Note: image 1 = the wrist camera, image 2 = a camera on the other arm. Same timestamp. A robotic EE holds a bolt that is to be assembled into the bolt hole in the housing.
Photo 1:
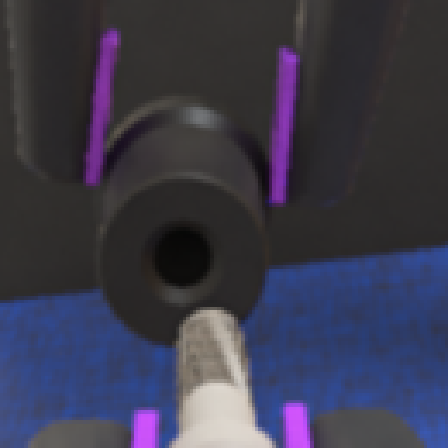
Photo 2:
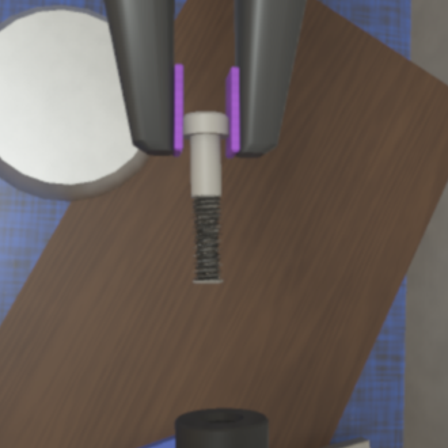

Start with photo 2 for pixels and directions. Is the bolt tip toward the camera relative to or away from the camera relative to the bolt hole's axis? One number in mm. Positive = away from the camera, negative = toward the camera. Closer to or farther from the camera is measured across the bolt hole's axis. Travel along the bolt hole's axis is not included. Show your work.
Photo 2: tip at [208, 282], bolt hole at [221, 417]
Photo 1: tip at [210, 343], bolt hole at [182, 261]
Let g be the gap along the axis, d the offset away from photo 2's camera, and s the offset to the right in photo 2
s ≈ -2.4 mm
In photo 2 it looks 24.6 mm out along the axis: 0.98 g + 0.22 d = 24.6
In photo 1 it looks 6.6 mm out along the axis: 0.31 g + 0.95 d - 0.09 s = 6.6
Solving: g = 25.5 mm, d = -1.6 mm
Answer: -1.6
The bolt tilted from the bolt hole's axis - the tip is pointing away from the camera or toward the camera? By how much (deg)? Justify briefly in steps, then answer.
Tip at [208, 282]
30 mm back along its center line: [205, 126]
If it were straight, that would be at [206, 127]
The difference has a component of 0.7 px toward the camera
At about 1.11 px/mm, that's 0.7 / 1.11 = 0.6 mm
Its back end leans asin(0.6 / 30) = 1° that way, so its tip points away from the camera
Answer: away, 1°
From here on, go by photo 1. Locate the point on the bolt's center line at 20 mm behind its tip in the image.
[217, 439]
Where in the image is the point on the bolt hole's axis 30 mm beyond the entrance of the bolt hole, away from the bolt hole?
[181, 380]
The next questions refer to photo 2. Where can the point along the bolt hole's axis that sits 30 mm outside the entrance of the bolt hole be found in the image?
[220, 259]
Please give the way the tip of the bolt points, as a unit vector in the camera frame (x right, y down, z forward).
[0.02, 1.00, -0.05]
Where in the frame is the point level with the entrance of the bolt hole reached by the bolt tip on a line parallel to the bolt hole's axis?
[209, 419]
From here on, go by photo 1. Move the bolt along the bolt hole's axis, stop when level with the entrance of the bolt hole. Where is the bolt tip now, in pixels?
[207, 247]
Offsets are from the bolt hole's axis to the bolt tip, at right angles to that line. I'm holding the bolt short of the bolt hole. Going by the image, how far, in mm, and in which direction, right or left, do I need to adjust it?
2.5 mm, left
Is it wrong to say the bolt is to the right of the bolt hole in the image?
No
